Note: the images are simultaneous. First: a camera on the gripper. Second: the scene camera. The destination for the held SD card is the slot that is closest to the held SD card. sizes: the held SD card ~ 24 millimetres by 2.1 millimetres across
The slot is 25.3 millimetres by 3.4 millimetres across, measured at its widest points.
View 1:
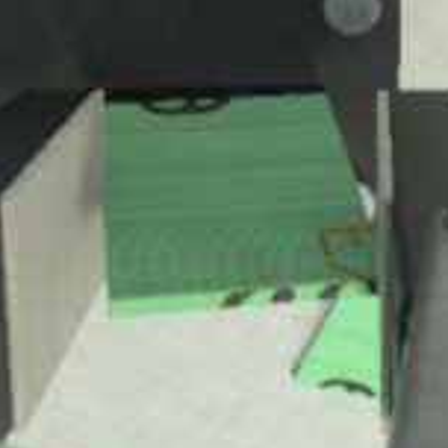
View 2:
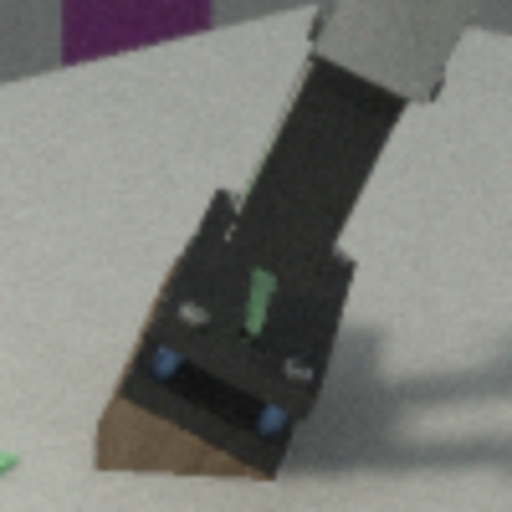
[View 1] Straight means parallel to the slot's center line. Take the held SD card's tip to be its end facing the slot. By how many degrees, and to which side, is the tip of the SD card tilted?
6.7° to the left

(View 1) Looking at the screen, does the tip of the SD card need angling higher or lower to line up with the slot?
Lower

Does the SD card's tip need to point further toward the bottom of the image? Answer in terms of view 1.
Yes
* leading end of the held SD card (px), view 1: [213, 106]
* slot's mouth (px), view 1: [203, 103]
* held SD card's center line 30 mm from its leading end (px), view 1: [248, 283]
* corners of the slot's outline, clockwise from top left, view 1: [84, 88], [321, 87], [320, 117], [84, 119]
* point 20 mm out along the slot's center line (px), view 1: [197, 146]
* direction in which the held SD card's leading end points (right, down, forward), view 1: [-0.20, -0.46, 0.86]
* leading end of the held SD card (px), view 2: [258, 315]
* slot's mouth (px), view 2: [255, 321]
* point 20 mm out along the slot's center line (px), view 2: [304, 235]
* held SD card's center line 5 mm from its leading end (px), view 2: [262, 292]
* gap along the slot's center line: 1.9 mm
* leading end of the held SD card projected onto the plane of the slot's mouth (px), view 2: [254, 323]
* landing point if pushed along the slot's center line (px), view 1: [214, 103]
